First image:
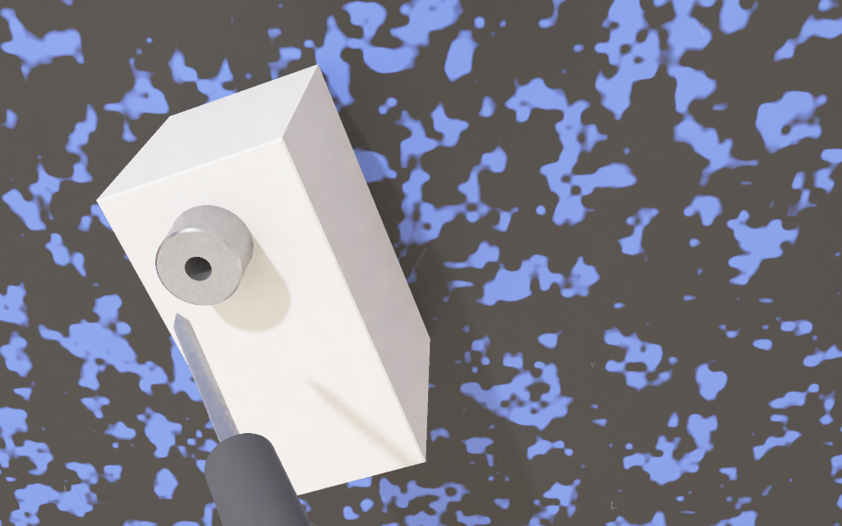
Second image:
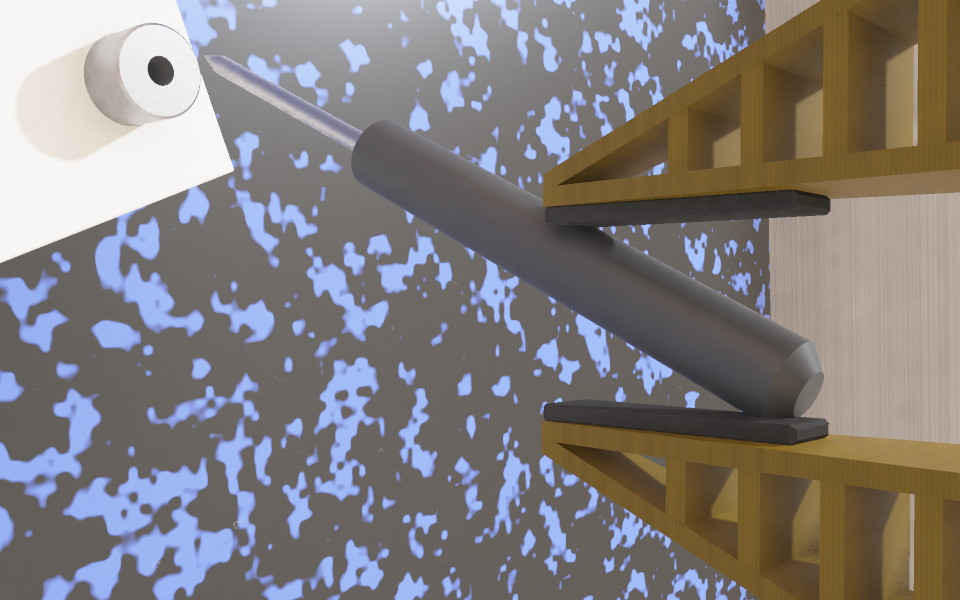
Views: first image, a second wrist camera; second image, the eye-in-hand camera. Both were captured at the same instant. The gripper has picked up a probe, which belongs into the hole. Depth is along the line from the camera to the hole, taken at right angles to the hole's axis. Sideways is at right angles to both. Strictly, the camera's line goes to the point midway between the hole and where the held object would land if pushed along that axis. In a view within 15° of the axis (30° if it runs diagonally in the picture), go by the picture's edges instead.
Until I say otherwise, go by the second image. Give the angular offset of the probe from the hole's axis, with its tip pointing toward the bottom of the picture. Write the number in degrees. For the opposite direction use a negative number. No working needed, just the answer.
-24.5

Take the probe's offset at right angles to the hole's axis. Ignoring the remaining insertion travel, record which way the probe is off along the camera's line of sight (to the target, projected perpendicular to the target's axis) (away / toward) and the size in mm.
Toward, 1 mm
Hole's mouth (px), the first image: (198, 268)
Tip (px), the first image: (177, 314)
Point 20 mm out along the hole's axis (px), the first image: (165, 330)
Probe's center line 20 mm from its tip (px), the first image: (205, 380)
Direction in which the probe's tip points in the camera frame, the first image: [-0.41, -0.41, 0.81]
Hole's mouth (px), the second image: (160, 70)
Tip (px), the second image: (205, 56)
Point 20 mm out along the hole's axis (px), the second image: (237, 50)
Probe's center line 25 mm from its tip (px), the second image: (309, 114)
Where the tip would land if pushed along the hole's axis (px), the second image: (155, 69)
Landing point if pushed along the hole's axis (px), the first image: (198, 273)

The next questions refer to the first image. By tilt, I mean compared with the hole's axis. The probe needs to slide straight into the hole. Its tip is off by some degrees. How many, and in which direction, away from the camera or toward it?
13.9 degrees, away from the camera.
